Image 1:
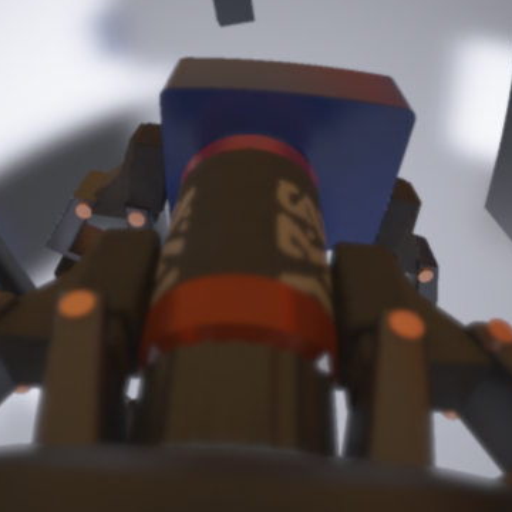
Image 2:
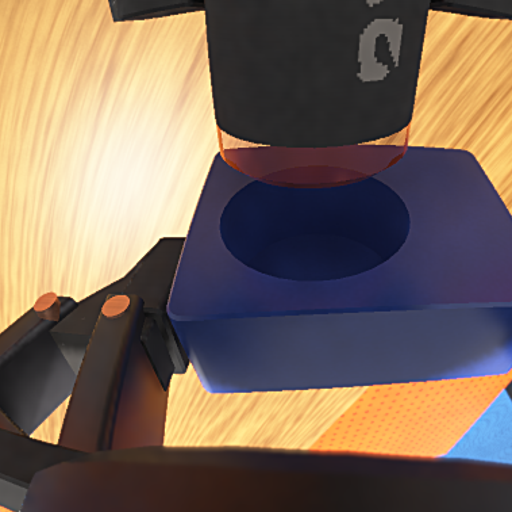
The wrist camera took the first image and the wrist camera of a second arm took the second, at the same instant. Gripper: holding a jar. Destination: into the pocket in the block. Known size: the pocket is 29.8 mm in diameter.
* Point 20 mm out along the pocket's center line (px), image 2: (316, 89)
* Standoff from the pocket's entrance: 9 mm
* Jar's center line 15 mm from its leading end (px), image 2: (315, 52)
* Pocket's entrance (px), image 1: (250, 185)
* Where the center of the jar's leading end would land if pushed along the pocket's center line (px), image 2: (313, 193)
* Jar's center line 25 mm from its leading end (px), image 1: (244, 278)
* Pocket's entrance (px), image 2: (314, 212)
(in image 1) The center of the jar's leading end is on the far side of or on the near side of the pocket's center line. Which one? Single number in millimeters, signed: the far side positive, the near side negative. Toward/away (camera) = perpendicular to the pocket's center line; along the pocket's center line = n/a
-5
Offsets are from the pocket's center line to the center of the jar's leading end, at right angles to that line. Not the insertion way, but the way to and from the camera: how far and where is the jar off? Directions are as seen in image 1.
5 mm too close to the camera
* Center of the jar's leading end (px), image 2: (313, 146)
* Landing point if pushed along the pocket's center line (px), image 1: (251, 166)
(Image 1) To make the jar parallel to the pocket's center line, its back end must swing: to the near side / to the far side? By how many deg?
0°
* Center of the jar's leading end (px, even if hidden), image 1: (249, 188)
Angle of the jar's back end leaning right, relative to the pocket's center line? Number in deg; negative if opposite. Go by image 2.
0
